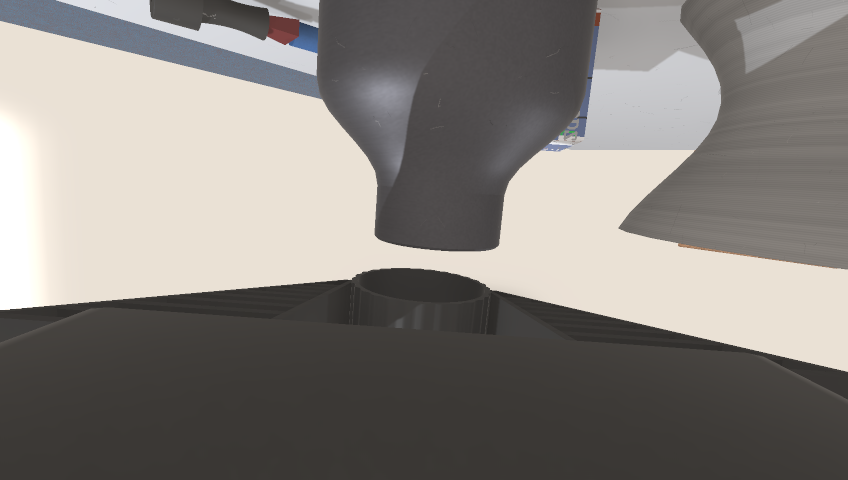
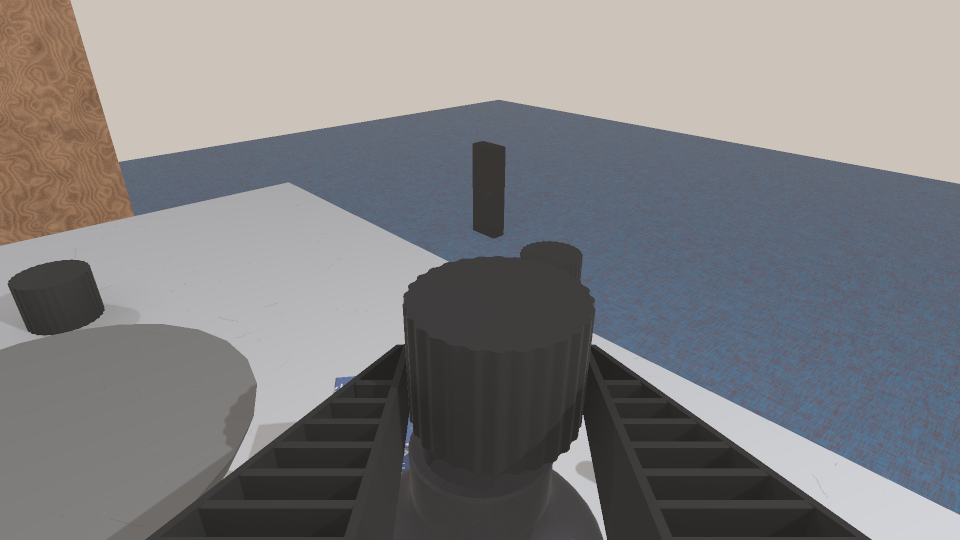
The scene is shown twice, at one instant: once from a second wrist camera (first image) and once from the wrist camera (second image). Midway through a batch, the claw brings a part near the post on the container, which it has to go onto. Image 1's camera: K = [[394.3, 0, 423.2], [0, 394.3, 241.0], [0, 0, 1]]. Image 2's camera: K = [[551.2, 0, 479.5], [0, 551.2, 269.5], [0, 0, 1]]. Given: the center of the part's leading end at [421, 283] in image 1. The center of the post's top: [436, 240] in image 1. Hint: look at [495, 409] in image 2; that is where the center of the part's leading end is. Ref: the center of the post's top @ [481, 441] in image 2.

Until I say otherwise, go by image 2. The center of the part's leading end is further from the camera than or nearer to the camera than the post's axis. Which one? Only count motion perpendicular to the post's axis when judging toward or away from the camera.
nearer

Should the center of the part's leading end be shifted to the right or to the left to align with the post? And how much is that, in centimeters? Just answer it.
0.35 cm left

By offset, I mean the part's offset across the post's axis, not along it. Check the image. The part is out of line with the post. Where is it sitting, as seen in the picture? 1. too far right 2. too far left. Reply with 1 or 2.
1

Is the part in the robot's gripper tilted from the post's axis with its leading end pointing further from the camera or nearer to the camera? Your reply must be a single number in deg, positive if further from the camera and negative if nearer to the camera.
0.2

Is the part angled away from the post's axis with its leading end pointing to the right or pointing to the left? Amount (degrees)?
0.4 degrees left
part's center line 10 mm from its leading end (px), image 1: [418, 315]
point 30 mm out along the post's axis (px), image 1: [428, 335]
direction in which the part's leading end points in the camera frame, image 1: [0.09, -0.99, -0.14]
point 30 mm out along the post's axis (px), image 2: [481, 343]
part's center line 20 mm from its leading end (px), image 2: [497, 340]
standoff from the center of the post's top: 1.28 cm
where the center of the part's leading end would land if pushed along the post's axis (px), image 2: [494, 448]
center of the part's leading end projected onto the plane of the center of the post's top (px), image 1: [424, 241]

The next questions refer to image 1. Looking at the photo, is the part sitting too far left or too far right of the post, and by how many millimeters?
Too far left, 3.3 mm
